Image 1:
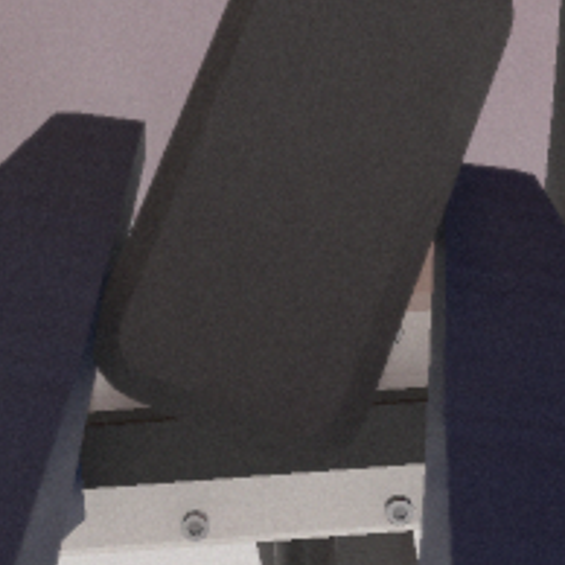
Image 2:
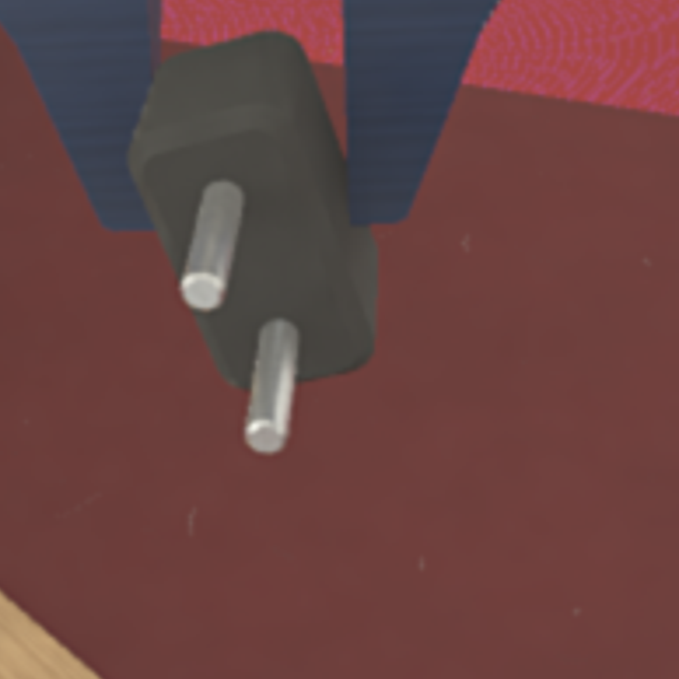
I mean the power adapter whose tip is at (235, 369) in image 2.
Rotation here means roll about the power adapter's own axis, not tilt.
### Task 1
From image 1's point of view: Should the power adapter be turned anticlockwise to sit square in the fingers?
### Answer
Yes
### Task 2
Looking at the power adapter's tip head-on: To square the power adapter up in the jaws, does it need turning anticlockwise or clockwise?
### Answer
Clockwise
